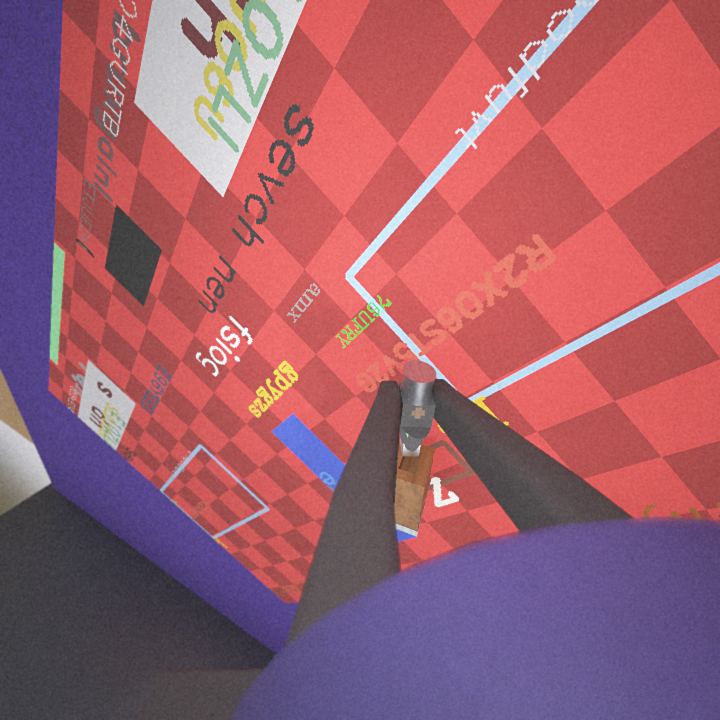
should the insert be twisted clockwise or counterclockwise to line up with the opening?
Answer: clockwise
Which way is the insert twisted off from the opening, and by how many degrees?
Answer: Counterclockwise, 22°
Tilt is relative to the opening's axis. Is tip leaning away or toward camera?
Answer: toward
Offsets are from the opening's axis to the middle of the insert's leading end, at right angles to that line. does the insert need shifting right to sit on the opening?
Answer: yes
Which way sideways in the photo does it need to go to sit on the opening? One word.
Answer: right
